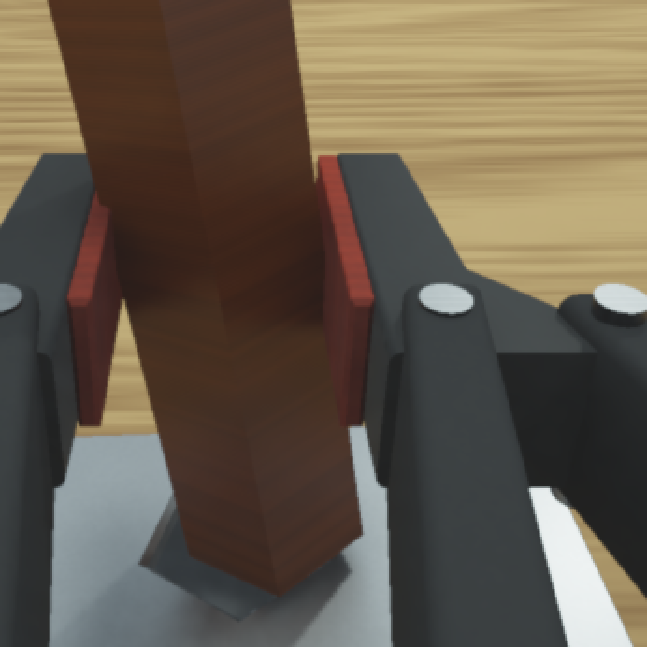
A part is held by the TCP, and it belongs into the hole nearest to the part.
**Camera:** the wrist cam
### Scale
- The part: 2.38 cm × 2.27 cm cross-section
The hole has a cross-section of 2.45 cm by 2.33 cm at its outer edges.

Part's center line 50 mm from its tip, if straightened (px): [273, 203]
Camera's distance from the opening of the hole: 13.6 cm
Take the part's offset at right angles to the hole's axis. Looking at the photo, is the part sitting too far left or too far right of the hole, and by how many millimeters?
Too far right, 5.4 mm
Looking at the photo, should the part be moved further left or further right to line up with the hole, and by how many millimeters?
Further left, 5.4 mm
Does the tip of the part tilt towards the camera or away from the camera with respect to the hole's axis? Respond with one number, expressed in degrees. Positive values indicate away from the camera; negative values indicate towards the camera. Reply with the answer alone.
-1
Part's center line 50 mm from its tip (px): [212, 204]
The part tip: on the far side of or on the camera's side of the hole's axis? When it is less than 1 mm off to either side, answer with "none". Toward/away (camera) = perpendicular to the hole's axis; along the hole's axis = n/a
none
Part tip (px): [274, 524]
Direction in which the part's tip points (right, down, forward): [0.17, 0.88, 0.45]
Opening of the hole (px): [236, 536]
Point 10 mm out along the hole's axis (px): [234, 482]
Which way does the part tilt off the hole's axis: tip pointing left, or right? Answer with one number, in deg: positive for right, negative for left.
8
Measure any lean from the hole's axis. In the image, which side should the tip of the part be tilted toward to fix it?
Left
